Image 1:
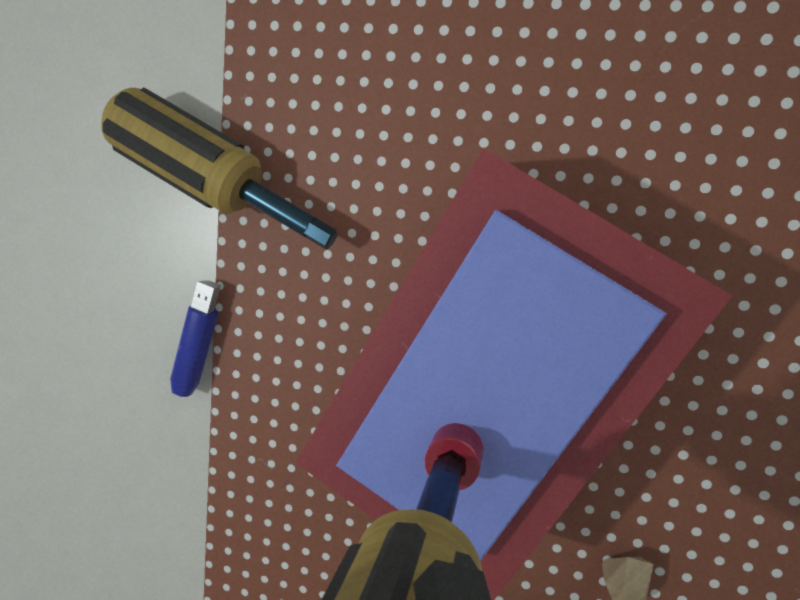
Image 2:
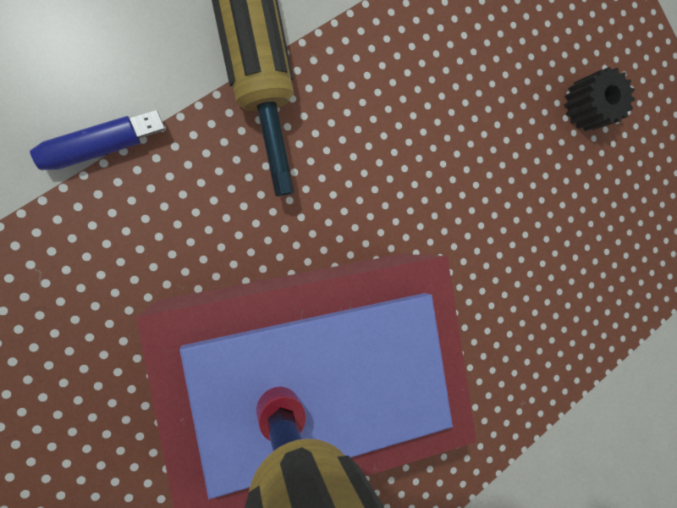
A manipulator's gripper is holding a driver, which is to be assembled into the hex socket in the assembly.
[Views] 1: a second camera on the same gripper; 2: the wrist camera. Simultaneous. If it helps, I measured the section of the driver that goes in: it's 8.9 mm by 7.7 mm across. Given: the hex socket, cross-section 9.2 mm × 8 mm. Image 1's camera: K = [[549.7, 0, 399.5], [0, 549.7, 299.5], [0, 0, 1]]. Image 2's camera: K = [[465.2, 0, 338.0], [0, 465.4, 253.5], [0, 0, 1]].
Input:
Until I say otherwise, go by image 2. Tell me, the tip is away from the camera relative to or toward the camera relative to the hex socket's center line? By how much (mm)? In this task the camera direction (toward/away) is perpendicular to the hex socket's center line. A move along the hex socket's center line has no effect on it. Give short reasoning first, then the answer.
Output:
Image 2: tip at (279, 421), hex socket at (282, 420)
Image 1: tip at (447, 469), hex socket at (451, 465)
Let g be the gap along the axis, d the offset away from image 2's camera, and s the offset to the right in image 2
s ≈ -1.0 mm
In image 2 it looks 0.0 mm out along the axis: 0.37 g + 0.93 d + 0.01 s = 0.0
In image 1 it looks 1.4 mm out along the axis: 0.45 g + 0.09 d - 0.89 s = 1.4
Solving: g = 1.2 mm, d = -0.5 mm
So: toward, 0.5 mm

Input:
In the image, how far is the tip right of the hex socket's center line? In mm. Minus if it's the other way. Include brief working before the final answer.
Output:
Tip at (279, 421), hex socket at (282, 420)
Gap along the axis ≈ 1.3 mm
Pushed straight in, it lands at (279, 420)
Its miss has a component of 3.0 px left
Scale that way ≈ 3.11 px/mm
Offset = 3.0 / 3.11 = 1.0 mm
So: -1.0

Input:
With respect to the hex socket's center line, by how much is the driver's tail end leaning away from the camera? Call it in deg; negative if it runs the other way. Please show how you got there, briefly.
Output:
Tip at (279, 421)
30 mm back along its center line: (294, 465)
If it were straight, that would be at (294, 463)
The difference has a component of 1.9 px away from the camera
At about 3.61 px/mm, that's 1.9 / 3.61 = 0.5 mm
Its tail end leans asin(0.5 / 30) = 1° that way, so its tip points toward the camera
So: 1
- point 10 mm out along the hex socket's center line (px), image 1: (446, 481)
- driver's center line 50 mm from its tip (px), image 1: (411, 589)
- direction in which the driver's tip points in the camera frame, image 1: [0.22, -0.16, 0.96]
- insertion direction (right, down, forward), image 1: [0.24, -0.15, 0.96]
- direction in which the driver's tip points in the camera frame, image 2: [-0.25, -0.03, 0.97]
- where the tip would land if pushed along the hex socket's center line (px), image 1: (448, 467)

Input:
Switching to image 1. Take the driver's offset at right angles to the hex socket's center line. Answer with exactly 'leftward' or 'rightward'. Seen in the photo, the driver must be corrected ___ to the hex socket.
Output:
rightward

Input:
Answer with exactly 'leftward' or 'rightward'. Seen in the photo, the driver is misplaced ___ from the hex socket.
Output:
leftward
